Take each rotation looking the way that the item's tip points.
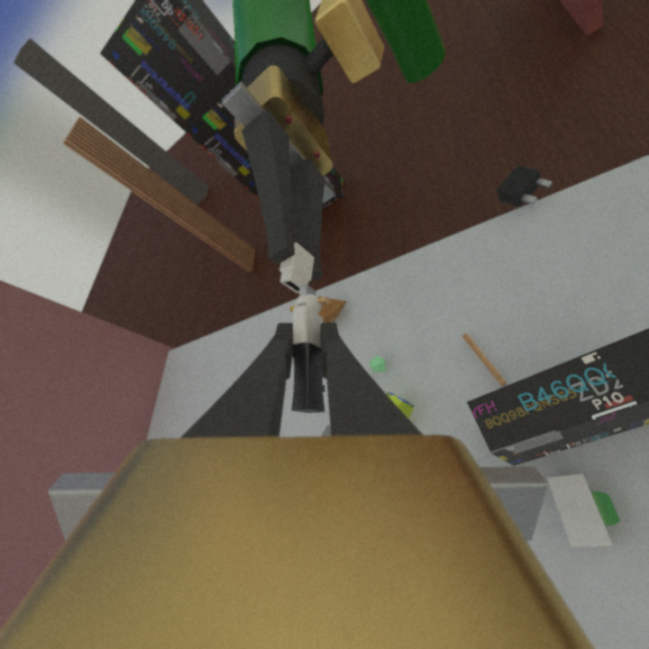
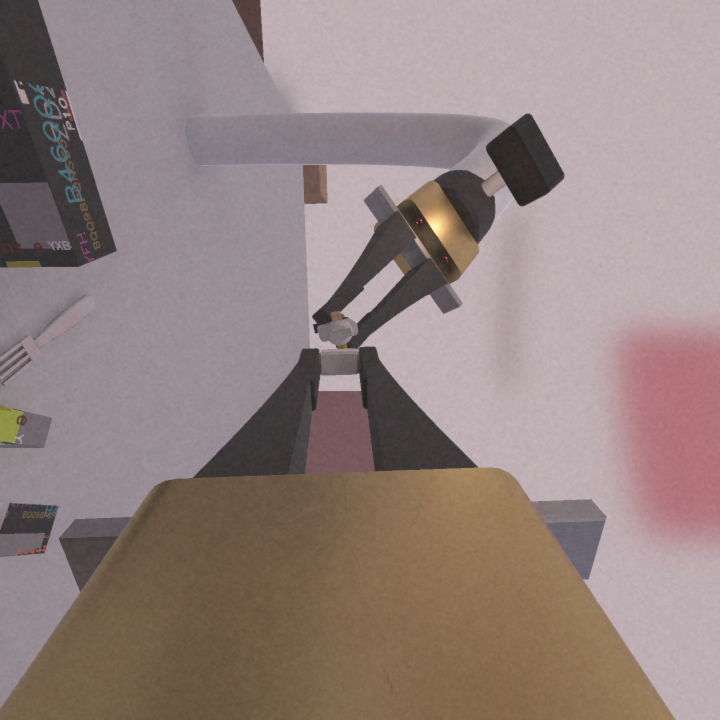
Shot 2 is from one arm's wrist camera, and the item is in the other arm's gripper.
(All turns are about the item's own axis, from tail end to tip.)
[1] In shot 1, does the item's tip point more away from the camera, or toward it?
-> Away

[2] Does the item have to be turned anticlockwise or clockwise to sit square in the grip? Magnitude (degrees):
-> Clockwise, 27°

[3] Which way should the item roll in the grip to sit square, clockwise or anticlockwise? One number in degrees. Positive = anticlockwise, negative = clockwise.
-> -27
